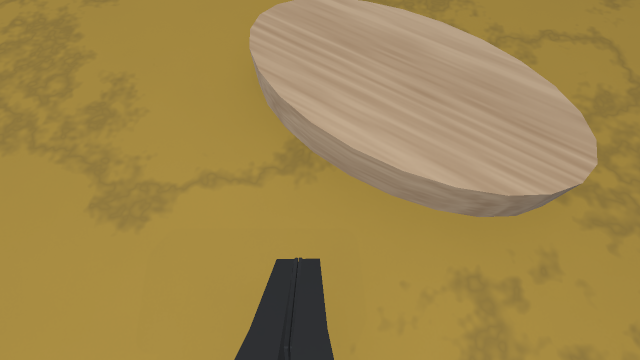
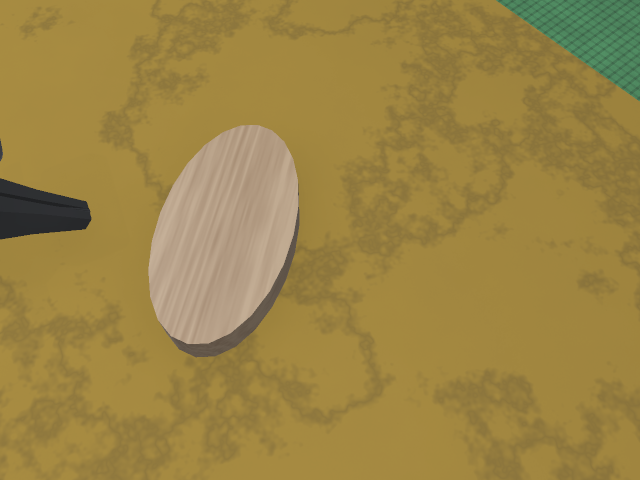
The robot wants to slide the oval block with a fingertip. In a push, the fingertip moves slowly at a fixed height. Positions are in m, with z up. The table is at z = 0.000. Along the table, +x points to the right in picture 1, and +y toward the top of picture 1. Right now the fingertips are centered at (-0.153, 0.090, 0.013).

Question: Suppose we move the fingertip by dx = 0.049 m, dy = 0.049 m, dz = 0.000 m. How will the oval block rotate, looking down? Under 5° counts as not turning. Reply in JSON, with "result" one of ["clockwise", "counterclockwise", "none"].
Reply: {"result": "counterclockwise"}

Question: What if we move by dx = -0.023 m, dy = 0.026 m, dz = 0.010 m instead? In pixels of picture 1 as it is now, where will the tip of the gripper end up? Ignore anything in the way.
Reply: (224, 174)

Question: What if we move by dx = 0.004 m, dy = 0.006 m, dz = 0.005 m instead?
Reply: (311, 245)
